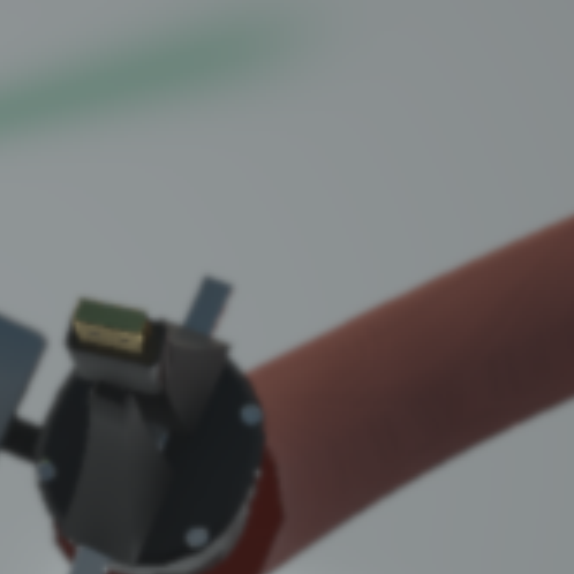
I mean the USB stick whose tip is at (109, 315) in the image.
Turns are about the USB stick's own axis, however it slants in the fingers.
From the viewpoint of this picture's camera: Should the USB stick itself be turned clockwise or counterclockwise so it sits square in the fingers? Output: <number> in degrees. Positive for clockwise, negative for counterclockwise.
9
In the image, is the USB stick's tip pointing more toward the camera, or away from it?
toward
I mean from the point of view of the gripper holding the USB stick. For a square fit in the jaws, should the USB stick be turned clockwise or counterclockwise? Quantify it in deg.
counterclockwise, 9°
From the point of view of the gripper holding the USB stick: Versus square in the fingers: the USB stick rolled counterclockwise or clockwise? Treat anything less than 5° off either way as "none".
clockwise
